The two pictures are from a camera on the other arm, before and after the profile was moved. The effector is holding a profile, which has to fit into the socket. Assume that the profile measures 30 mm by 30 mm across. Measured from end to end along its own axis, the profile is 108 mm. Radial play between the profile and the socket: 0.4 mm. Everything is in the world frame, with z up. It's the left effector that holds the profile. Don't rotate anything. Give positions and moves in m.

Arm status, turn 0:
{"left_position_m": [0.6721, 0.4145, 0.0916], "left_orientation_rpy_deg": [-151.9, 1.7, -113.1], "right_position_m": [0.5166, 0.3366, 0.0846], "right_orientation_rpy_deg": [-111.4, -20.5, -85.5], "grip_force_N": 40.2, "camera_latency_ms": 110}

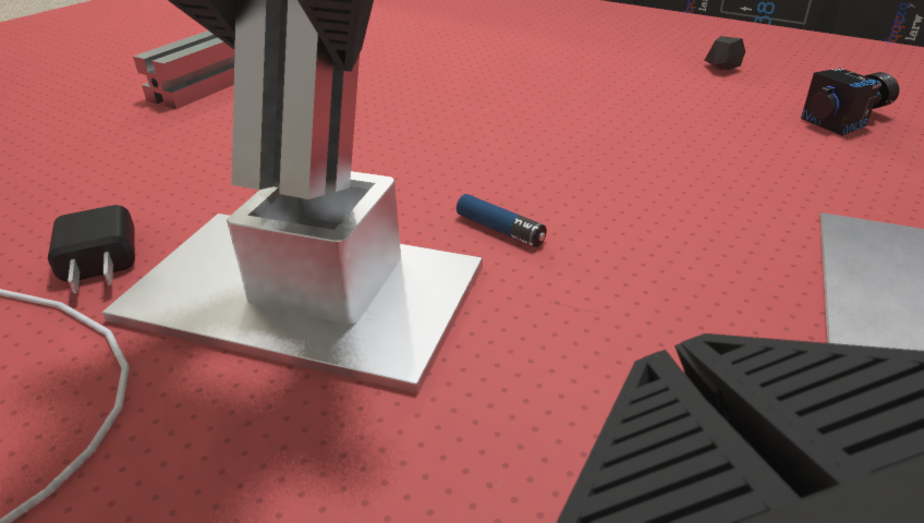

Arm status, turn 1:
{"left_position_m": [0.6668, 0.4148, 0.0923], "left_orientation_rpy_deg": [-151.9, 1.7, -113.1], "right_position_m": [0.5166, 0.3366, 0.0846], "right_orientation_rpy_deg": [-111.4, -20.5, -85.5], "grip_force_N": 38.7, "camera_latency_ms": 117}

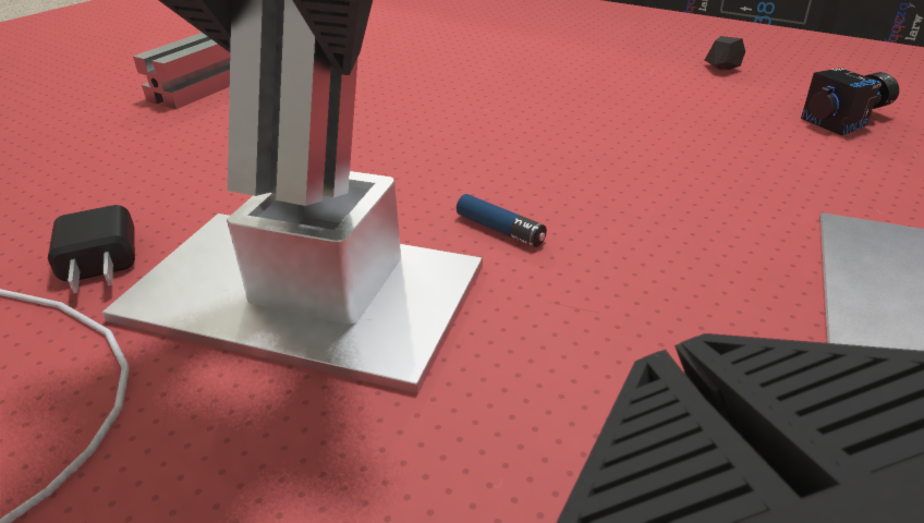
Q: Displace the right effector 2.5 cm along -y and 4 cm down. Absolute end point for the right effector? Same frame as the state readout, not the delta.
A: [0.5166, 0.3116, 0.0446]
